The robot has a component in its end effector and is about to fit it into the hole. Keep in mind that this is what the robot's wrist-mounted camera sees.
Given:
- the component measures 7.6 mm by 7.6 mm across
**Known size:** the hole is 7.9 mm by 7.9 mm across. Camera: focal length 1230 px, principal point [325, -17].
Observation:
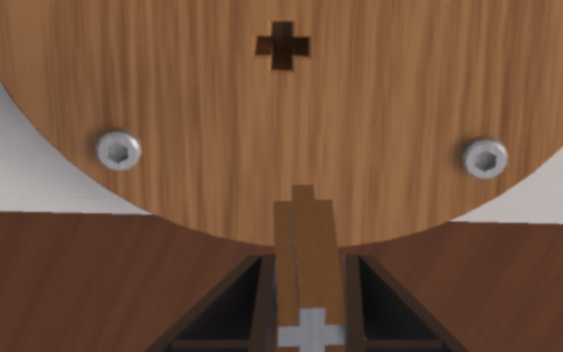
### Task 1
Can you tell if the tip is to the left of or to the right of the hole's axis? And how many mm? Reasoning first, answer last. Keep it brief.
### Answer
Tip at [302, 209], hole at [281, 47]
Gap along the axis ≈ 27.1 mm
Pushed straight in, it lands at [308, 109]
Its miss has a component of 31.9 px to the right
Scale that way ≈ 6.76 px/mm
Offset = 31.9 / 6.76 = 4.7 mm
Final answer: right, 4.7 mm
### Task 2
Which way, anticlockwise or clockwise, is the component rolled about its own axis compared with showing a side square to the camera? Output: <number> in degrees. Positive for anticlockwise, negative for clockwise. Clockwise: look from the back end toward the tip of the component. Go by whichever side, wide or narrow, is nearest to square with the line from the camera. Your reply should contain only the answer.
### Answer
-3
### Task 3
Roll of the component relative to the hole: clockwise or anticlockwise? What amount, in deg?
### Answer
anticlockwise, 1°
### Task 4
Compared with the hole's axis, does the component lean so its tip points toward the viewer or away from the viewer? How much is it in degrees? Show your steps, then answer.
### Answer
If it were straight, the component would be seen about 33° from end-on
It's seen about 35° from end-on
Its back end leans 35 - 33 = 2° away from the viewer, so its tip points toward the viewer
Final answer: toward, 2°
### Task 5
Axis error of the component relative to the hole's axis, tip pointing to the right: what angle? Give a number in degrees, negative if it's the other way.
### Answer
-4
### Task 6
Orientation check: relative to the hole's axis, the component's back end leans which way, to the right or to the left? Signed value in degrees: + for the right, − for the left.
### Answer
4
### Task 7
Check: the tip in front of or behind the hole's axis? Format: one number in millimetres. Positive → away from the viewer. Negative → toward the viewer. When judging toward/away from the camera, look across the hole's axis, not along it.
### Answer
9.9
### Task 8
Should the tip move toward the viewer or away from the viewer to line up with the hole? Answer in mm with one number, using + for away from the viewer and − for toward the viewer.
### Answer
-9.9
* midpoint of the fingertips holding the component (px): [310, 290]
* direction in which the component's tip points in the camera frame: [-0.06, -0.42, 0.91]
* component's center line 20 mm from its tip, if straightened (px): [297, 306]
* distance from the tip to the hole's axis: 10.9 mm
